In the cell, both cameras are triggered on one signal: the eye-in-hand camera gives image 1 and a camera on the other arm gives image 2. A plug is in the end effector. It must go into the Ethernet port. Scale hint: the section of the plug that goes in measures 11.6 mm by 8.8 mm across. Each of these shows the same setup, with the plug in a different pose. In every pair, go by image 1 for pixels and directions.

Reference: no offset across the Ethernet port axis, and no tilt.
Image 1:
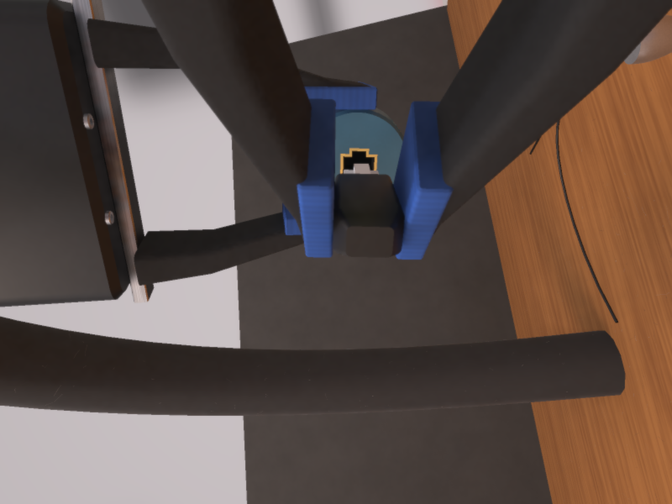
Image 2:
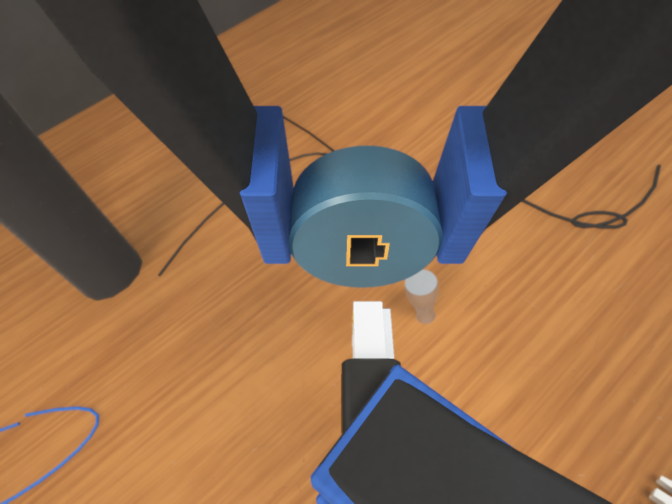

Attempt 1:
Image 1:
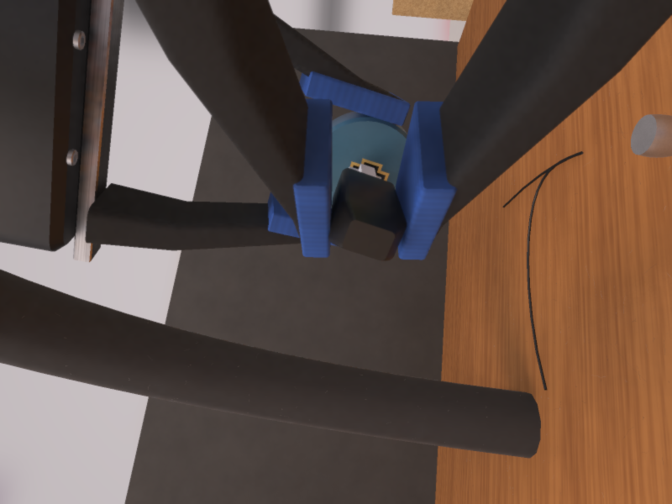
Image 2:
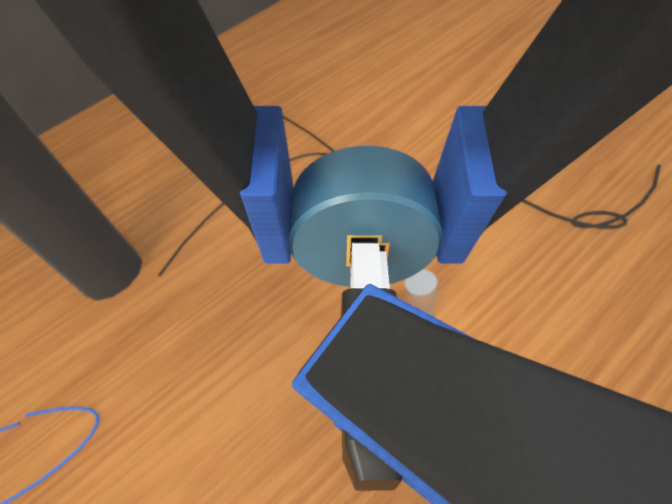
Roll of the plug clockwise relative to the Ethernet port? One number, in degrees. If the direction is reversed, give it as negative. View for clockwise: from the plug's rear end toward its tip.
1

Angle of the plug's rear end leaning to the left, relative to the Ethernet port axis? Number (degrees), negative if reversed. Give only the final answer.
1

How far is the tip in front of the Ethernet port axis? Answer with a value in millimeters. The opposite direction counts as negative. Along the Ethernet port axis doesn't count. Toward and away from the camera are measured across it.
0.8
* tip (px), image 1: (362,180)
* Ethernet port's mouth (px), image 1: (366,179)

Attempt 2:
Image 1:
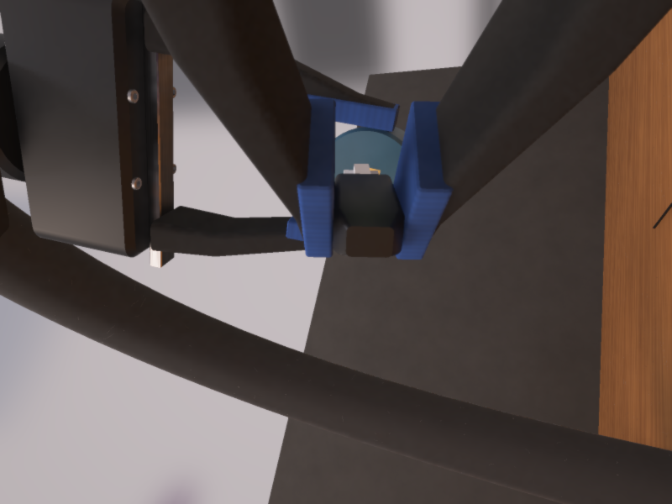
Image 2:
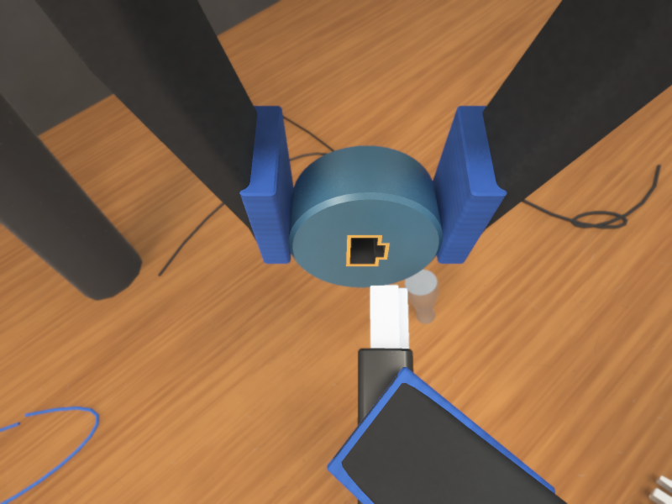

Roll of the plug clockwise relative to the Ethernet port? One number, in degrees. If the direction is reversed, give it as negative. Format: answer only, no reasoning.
-7

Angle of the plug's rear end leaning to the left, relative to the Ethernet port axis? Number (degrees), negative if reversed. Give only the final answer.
-19

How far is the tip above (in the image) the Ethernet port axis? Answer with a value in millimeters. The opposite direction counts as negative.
4.9
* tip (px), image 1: (360,179)
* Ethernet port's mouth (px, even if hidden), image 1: (367,185)

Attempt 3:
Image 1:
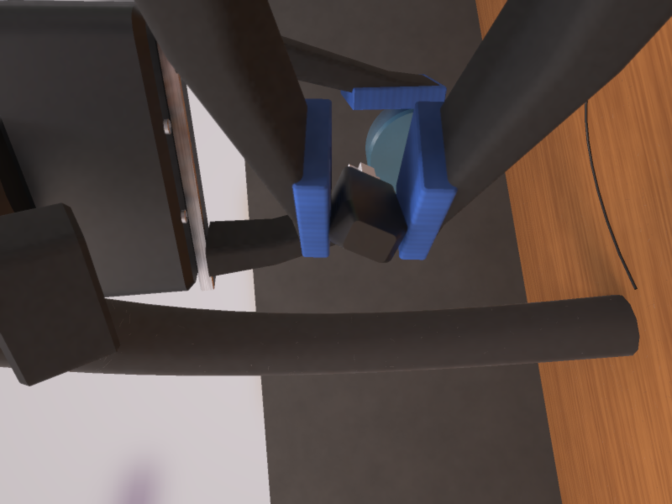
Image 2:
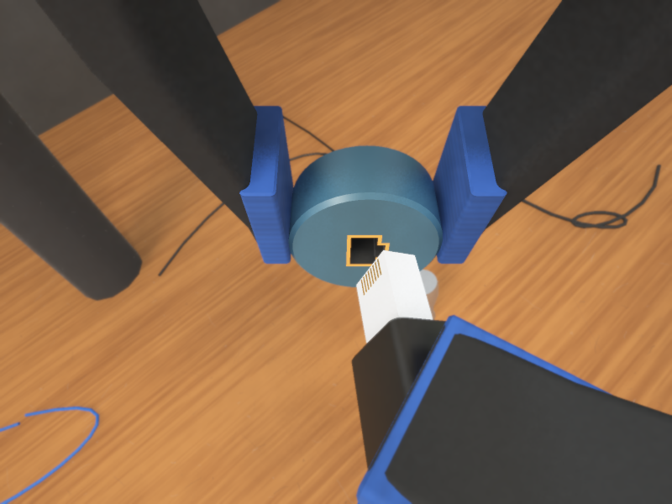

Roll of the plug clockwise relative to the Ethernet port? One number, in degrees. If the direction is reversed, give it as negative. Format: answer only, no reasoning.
23

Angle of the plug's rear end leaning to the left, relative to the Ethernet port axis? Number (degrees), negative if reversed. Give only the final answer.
-2

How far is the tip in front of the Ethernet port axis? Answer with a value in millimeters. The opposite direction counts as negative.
10.0
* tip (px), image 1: (360,179)
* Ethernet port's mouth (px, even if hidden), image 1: (421,162)

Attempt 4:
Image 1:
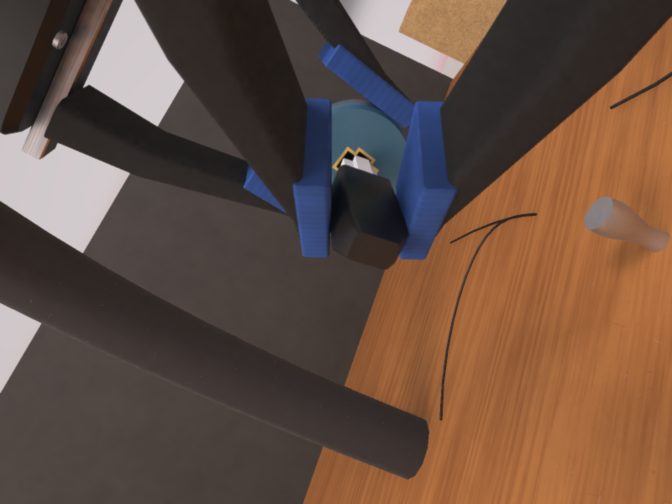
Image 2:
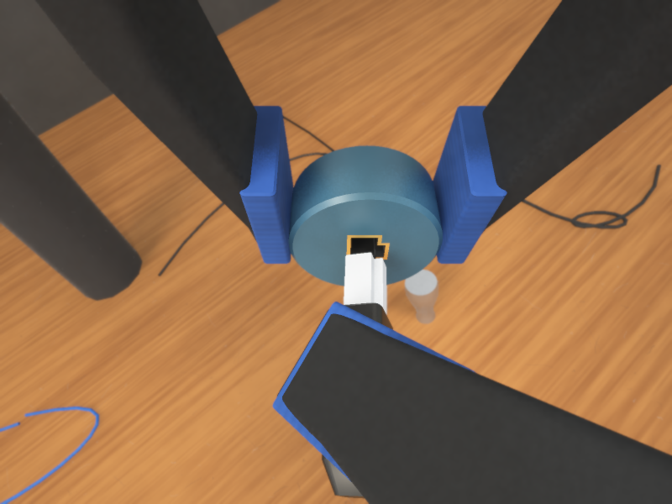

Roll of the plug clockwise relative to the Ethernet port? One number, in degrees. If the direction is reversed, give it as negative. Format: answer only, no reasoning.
-16

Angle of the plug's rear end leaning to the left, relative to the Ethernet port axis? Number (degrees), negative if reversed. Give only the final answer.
-3

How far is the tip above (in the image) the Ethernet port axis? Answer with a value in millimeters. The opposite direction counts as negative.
0.0
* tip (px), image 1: (355,172)
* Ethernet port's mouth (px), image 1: (355,168)

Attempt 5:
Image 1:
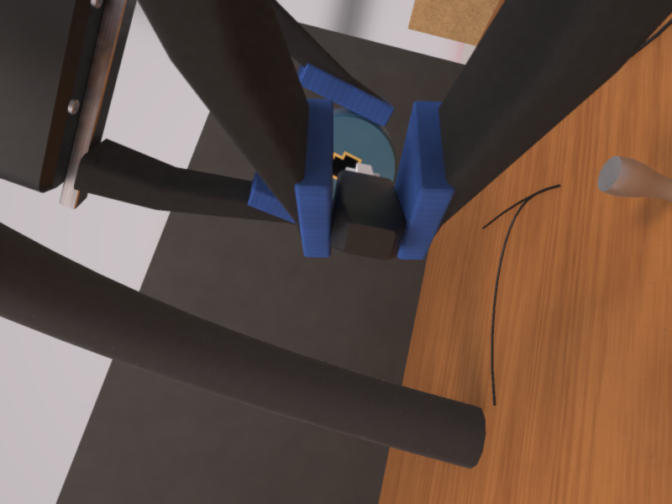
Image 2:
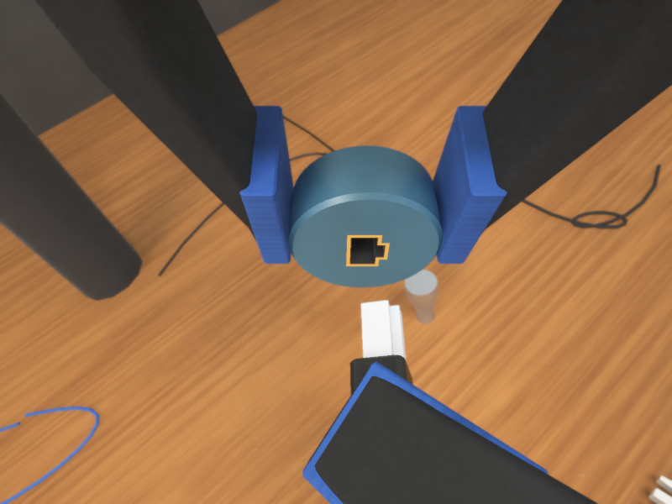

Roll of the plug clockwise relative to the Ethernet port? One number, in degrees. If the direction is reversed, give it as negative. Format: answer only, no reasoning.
-15

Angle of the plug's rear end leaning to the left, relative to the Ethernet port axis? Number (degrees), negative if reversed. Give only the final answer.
-2

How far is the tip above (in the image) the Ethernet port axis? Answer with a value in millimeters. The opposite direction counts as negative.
1.2
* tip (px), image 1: (360,179)
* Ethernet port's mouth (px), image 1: (345,171)
